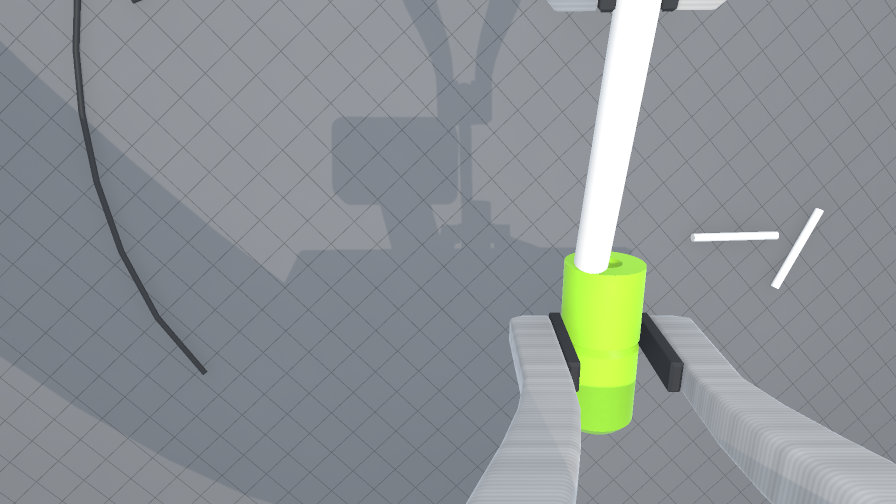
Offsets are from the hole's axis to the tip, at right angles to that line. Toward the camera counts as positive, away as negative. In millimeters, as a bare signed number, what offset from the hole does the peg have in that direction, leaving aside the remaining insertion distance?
6.5
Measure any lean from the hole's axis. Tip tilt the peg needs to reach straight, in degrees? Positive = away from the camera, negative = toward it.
-21°
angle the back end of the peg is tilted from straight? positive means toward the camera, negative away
+21°
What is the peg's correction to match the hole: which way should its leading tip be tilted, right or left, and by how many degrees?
Right, 5 degrees
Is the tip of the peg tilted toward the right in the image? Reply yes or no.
no
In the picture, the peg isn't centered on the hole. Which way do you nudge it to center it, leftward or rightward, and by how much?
Rightward, 1.7 mm
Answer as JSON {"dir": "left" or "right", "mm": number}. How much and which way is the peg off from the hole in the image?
{"dir": "left", "mm": 1.7}
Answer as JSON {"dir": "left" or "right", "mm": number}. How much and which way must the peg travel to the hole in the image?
{"dir": "right", "mm": 1.7}
